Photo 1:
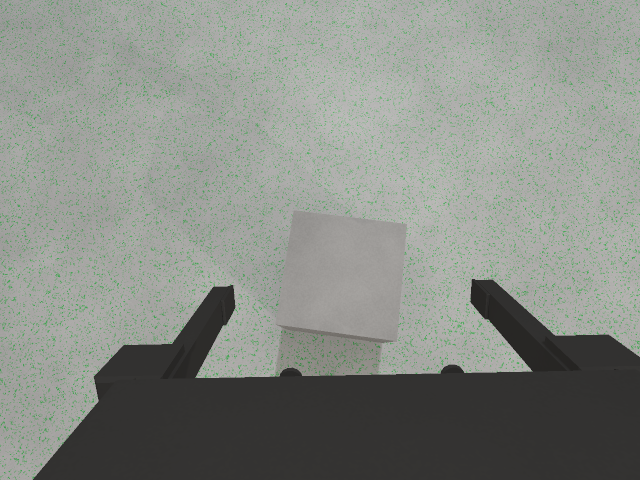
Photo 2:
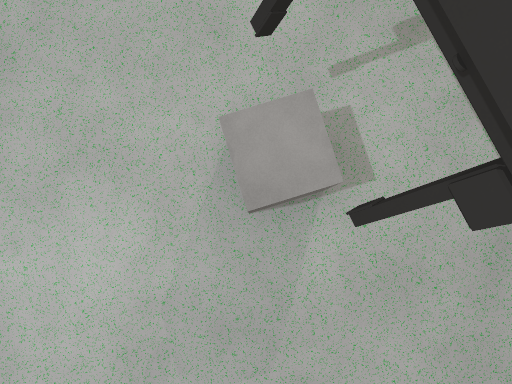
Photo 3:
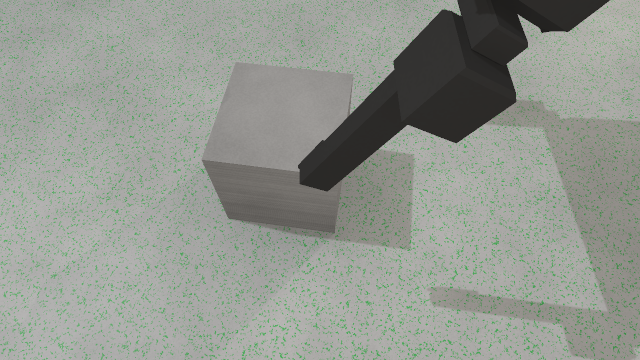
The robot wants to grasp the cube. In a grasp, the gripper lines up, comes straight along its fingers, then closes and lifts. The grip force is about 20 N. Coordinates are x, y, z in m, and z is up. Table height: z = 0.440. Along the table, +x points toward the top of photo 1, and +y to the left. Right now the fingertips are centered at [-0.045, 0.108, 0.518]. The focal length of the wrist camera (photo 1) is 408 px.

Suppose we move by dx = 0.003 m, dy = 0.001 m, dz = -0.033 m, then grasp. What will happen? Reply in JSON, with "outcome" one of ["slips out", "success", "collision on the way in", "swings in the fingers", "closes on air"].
{"outcome": "success"}

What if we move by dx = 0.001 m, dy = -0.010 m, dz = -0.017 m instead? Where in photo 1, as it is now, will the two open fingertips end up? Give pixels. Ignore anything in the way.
[267, 297] and [482, 292]

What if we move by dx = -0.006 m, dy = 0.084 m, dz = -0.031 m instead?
[68, 317] and [263, 313]
